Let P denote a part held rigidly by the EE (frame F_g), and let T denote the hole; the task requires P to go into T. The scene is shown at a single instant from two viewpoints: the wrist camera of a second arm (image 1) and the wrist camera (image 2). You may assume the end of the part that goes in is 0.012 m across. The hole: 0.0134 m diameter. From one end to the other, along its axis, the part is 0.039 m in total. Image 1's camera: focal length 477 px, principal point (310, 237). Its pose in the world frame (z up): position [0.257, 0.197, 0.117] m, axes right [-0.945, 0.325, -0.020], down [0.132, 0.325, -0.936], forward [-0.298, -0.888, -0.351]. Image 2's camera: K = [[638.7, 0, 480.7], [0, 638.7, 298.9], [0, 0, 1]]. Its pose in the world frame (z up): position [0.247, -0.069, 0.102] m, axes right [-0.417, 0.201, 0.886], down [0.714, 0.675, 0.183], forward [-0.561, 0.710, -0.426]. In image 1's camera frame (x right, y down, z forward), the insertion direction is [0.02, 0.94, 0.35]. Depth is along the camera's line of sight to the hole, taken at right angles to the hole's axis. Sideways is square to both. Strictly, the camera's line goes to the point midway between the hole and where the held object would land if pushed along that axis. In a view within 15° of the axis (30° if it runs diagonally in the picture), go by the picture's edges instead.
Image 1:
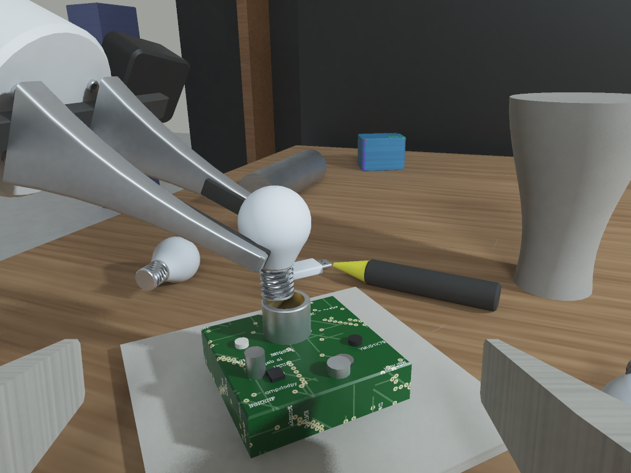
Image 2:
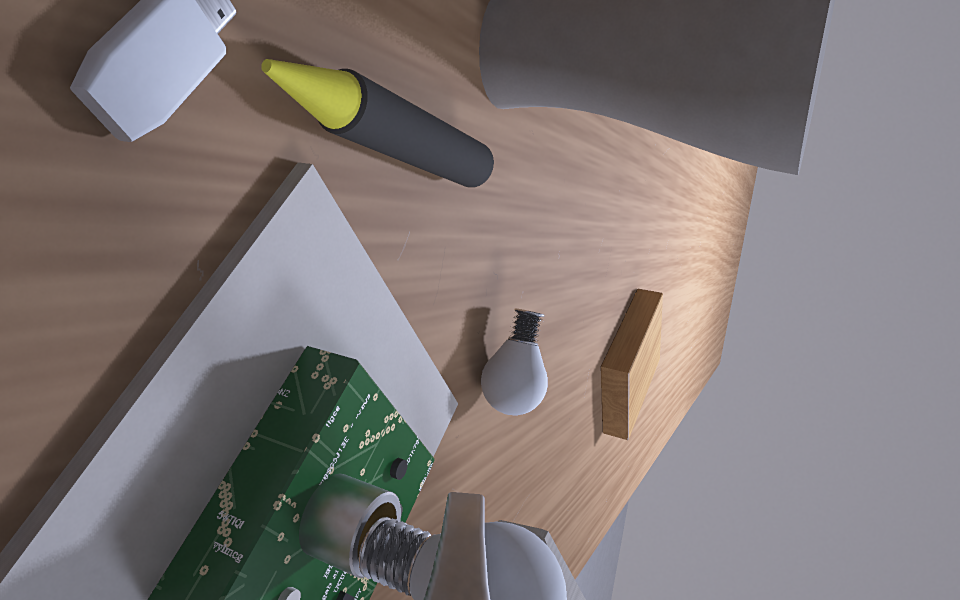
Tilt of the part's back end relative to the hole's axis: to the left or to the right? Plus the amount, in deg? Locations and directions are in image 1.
right, 1 degree

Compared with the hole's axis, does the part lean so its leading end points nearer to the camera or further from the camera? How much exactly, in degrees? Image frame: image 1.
nearer, 1 degree

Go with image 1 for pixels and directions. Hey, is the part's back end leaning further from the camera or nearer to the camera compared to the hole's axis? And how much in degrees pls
further, 1 degree

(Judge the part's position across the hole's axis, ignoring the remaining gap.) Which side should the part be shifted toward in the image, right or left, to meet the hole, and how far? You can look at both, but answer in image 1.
Right, 2.9 mm

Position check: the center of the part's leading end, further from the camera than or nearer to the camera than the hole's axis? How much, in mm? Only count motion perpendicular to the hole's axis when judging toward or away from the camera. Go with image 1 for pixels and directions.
further, 1.1 mm
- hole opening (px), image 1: (285, 299)
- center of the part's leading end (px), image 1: (277, 294)
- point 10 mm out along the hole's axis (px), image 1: (284, 274)
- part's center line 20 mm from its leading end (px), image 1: (275, 241)
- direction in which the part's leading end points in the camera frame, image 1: [0.01, 0.94, 0.33]
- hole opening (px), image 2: (377, 535)
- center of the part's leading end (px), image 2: (375, 546)
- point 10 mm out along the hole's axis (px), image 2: (419, 552)
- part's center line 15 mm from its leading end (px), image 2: (441, 572)
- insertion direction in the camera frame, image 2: [-0.89, -0.18, 0.43]
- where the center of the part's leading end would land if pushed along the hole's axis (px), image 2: (368, 543)
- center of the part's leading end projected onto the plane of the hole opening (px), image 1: (277, 298)

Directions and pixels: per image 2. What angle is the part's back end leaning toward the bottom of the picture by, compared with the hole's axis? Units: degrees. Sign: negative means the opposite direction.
-1
